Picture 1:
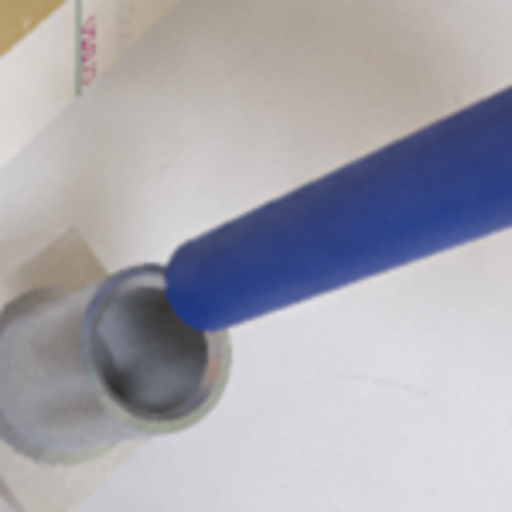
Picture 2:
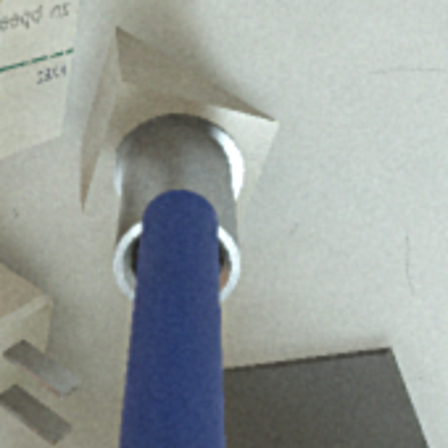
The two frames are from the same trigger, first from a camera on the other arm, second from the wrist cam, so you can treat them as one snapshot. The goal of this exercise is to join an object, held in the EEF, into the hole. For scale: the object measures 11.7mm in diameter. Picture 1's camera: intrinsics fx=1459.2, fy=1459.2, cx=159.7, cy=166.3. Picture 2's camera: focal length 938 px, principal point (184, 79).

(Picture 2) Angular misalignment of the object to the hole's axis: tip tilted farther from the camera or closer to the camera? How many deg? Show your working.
If it were straight, the object would be seen about 35° from end-on
It's seen about 33° from end-on
Its rear end leans 35 - 33 = 2° closer to the camera, so its tip points farther from the camera
Answer: 2° farther

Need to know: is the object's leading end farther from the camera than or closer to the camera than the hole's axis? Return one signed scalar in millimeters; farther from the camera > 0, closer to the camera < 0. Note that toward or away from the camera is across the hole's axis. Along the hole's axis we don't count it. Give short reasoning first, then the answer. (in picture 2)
Picture 2: tip at (180, 222), hole at (176, 266)
Picture 1: tip at (207, 284), hole at (157, 347)
Let g be the gap along the axis, d the offset away from picture 2's camera, and s the offset to the right in picture 2
s ≈ 0.4 mm
In picture 2 it looks -6.6 mm out along the axis: 0.61 g + 0.79 d = -6.6
In picture 1 it looks 7.8 mm out along the axis: 0.48 g - 0.69 d + 0.54 s = 7.8
Solving: g = 1.8 mm, d = -9.7 mm
Answer: -9.7
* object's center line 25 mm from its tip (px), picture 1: (323, 236)
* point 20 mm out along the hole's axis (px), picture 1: (243, 323)
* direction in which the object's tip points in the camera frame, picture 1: [-0.47, 0.27, 0.84]
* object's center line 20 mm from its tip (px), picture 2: (176, 303)
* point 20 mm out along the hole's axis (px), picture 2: (175, 354)
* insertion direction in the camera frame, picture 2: [0.00, -0.44, 0.90]
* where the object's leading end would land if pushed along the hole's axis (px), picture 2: (180, 215)
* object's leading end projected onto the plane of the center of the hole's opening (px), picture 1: (200, 286)

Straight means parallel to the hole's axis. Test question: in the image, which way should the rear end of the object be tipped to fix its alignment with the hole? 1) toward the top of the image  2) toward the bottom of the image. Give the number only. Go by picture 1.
2

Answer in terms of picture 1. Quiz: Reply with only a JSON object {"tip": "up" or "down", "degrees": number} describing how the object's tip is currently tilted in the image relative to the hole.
{"tip": "down", "degrees": 2}
